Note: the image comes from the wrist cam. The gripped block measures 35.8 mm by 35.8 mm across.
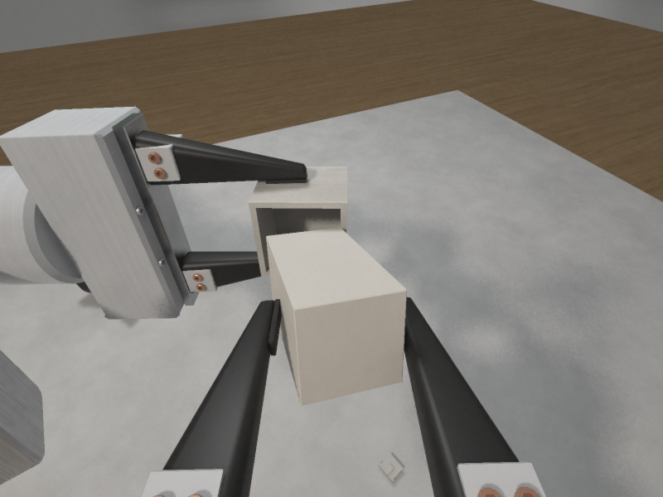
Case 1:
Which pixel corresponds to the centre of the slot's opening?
(300, 242)

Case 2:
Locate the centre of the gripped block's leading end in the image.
(306, 266)

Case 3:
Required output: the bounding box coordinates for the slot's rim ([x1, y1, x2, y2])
[255, 207, 340, 273]

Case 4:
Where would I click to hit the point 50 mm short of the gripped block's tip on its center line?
(335, 317)

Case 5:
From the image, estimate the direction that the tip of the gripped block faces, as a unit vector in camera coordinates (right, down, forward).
[-0.28, -0.33, 0.90]

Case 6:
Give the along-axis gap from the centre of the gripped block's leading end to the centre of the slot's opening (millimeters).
12.7 mm

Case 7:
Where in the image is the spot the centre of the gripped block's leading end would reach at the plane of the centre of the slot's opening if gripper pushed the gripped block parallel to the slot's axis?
(308, 250)

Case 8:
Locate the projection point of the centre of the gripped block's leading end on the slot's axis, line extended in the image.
(297, 258)

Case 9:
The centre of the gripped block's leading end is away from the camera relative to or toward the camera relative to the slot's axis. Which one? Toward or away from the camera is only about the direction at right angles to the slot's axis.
Away

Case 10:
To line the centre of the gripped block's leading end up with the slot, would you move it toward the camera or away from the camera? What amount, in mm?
Toward, 4.2 mm

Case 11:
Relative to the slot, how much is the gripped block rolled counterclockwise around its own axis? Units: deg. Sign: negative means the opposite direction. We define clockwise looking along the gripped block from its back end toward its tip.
-1

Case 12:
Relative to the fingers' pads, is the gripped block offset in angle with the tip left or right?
Left

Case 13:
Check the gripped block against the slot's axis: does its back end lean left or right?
Right

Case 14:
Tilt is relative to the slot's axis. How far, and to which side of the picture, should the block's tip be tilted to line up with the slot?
15° to the right

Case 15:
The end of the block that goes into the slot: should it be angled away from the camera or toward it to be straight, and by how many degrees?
Toward the camera, 20°

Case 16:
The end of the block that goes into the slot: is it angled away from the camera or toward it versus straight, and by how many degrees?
Away from the camera, 20°
